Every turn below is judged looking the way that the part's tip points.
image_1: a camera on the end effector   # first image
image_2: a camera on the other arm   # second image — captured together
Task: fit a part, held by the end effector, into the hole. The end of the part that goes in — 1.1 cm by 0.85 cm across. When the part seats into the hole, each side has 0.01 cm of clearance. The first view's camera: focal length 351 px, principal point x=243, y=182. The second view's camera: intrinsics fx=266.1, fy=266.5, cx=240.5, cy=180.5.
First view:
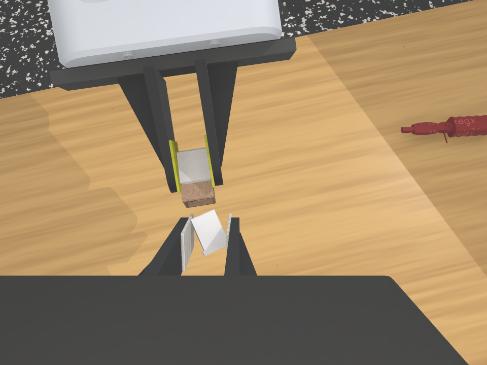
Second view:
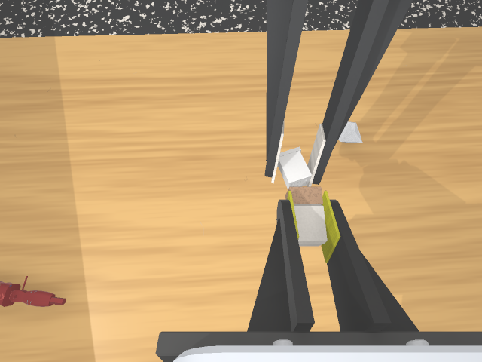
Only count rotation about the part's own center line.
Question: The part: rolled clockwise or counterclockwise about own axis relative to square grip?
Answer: clockwise
